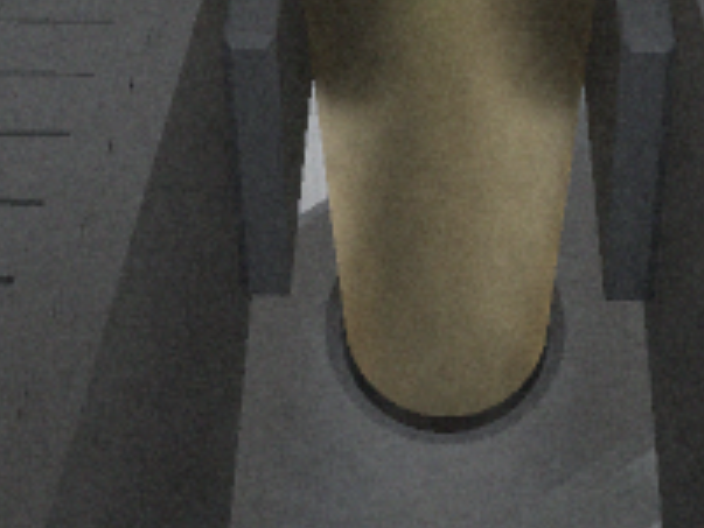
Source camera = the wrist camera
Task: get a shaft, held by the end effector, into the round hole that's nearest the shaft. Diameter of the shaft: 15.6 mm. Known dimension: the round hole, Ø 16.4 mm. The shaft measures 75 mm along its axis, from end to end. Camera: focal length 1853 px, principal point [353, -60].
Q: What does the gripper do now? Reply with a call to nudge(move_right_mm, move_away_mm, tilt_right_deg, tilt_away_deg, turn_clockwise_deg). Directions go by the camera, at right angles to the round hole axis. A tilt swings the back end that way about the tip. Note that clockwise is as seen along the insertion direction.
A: nudge(-0.1, 0.1, 0, 0, 0)
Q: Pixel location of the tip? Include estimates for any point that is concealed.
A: [445, 325]
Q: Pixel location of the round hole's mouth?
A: [444, 325]
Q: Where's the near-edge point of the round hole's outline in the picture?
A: [444, 428]
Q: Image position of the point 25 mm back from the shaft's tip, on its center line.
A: [446, 200]
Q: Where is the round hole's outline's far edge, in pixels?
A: [445, 227]
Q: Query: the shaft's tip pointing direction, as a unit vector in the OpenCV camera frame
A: [0.04, 0.51, 0.86]
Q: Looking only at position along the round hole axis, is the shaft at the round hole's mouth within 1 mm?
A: yes
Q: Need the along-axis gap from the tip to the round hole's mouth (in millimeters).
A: 0.2
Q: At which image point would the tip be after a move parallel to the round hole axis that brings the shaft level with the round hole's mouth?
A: [445, 326]
